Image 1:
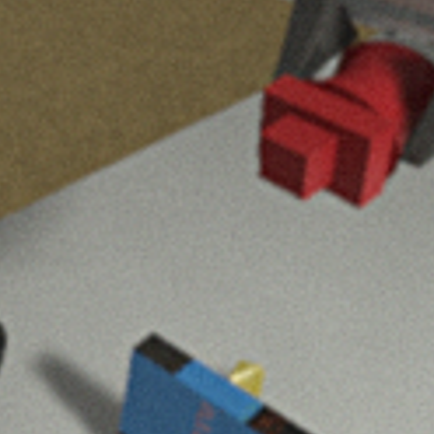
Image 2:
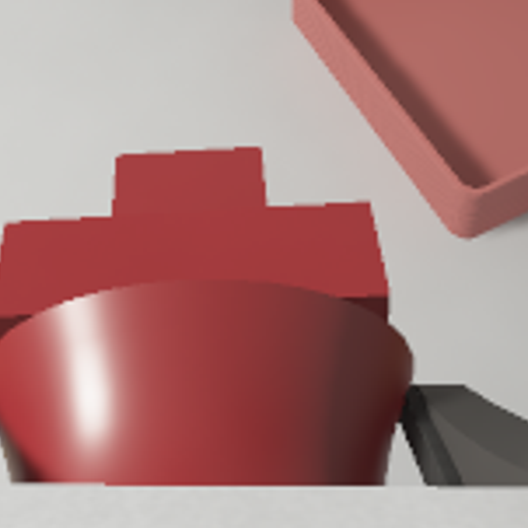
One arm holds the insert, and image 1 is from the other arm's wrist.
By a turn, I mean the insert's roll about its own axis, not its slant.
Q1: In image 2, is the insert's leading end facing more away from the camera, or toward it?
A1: Away
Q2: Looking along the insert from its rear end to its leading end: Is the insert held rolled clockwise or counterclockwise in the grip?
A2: Counterclockwise
